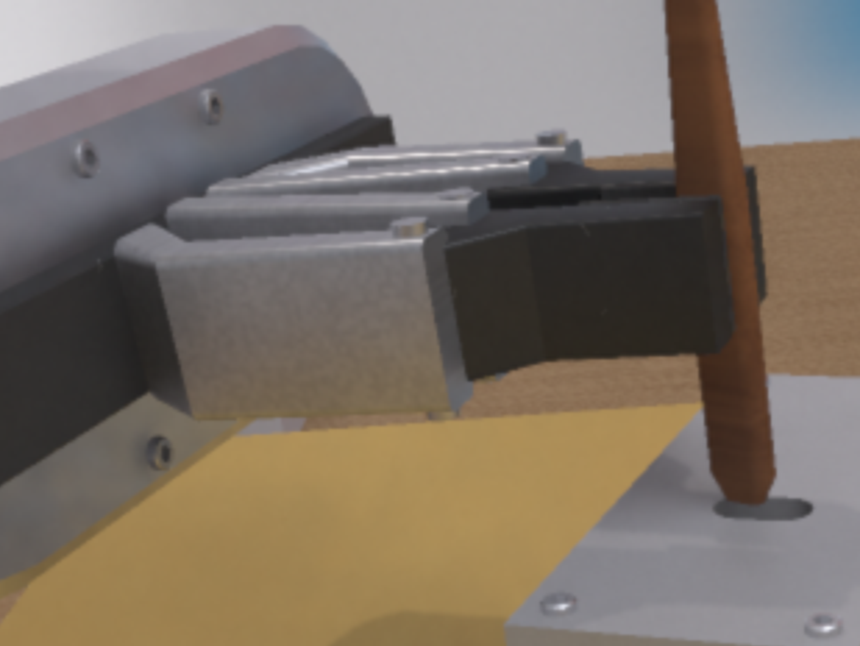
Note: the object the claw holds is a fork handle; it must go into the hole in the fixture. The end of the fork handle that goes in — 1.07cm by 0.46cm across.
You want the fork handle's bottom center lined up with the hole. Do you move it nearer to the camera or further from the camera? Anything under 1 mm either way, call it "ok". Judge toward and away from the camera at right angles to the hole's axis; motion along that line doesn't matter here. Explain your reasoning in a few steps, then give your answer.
Bottom at [746, 499], hole at [762, 508]
Gap along the axis ≈ 1.5 mm
Pushed straight in, it lands at [746, 509]
Its miss has a component of 0.3 px nearer to the camera
Scale that way ≈ 2.69 px/mm
Offset = 0.3 / 2.69 = 0.1 mm
Answer: ok

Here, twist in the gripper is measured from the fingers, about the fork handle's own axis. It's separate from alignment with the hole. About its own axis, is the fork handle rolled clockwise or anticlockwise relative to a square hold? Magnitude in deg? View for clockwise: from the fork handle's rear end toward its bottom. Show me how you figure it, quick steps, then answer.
Across its bottom, its midline runs from [728, 496] to [763, 503]
Square in the fingers, that would run from [724, 499] to [767, 499]
So it's rolled about 24° clockwise
Answer: 24° clockwise

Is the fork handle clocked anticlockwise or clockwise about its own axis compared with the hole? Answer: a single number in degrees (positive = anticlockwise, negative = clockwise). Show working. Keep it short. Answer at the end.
Across its bottom, its midline runs from [728, 496] to [763, 503]
Matched to the hole, that would run from [724, 499] to [767, 499]
So it's rolled about 22° clockwise
Answer: -22

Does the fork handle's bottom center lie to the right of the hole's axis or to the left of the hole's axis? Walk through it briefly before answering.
Bottom at [746, 499], hole at [762, 508]
Gap along the axis ≈ 1.5 mm
Pushed straight in, it lands at [746, 509]
Its miss has a component of 16.1 px to the left
Scale that way ≈ 7.01 px/mm
Offset = 16.1 / 7.01 = 2.3 mm
Answer: Left

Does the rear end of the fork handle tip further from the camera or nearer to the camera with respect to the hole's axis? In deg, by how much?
1° further

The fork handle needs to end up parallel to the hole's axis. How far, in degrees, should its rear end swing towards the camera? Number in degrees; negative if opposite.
1

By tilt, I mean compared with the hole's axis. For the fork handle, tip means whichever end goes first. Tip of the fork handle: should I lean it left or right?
Left.

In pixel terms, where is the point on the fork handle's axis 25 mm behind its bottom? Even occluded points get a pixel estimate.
[727, 329]

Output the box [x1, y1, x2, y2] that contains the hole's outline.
[712, 495, 813, 521]

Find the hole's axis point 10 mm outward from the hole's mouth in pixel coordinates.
[758, 442]

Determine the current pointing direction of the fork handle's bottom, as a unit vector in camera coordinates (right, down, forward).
[0.11, 0.88, 0.45]

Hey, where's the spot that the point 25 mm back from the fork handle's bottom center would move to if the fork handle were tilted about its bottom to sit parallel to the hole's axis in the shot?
[735, 329]

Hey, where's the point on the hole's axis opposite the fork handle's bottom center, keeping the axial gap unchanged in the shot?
[762, 498]
